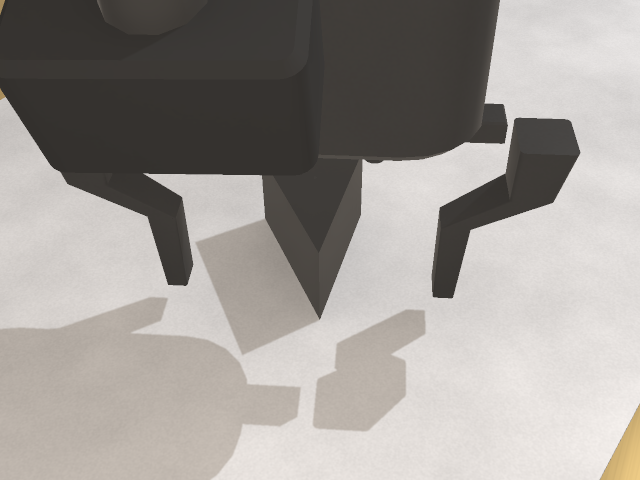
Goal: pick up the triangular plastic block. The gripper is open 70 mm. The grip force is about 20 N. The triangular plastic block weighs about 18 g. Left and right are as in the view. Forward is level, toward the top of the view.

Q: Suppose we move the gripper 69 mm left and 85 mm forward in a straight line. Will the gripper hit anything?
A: Yes.
